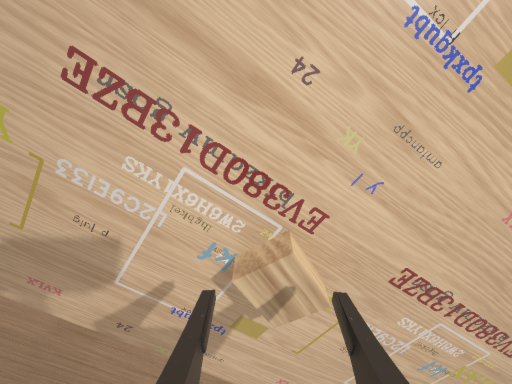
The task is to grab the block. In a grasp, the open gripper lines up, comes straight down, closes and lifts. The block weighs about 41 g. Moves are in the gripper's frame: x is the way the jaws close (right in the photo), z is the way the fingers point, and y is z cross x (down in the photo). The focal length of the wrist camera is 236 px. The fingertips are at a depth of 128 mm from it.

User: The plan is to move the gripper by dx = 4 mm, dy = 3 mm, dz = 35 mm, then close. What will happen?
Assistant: It slips out as the fingers close.

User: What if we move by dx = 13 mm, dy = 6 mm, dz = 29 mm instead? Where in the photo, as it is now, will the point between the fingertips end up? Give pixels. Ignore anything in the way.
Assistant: (290, 265)
